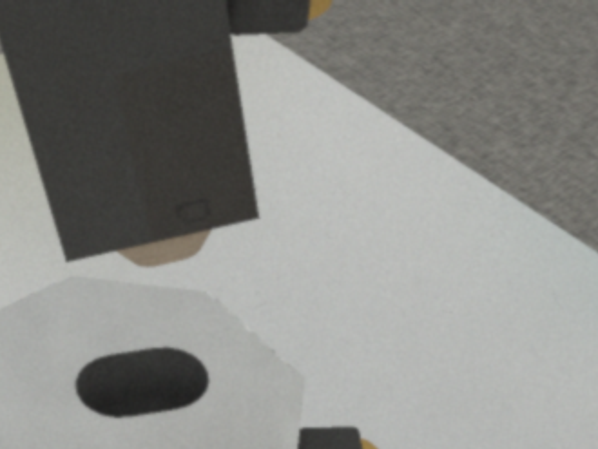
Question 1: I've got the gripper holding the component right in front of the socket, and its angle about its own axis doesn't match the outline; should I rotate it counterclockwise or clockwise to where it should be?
Rotate it 7° counterclockwise.

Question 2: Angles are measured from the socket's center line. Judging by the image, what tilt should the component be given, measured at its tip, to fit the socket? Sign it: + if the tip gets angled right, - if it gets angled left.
-12°

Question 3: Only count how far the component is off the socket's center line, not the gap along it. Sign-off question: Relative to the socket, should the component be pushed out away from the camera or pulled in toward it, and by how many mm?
In toward the camera, 6 mm

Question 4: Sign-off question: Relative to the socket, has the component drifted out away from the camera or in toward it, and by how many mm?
Out away from the camera, 6 mm

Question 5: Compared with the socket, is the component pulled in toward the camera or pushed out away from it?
Pushed out

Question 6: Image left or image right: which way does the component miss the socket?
Image right

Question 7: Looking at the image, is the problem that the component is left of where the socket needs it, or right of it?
It's right of it.

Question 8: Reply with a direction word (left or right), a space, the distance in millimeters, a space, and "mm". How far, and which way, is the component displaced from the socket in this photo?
right 2 mm
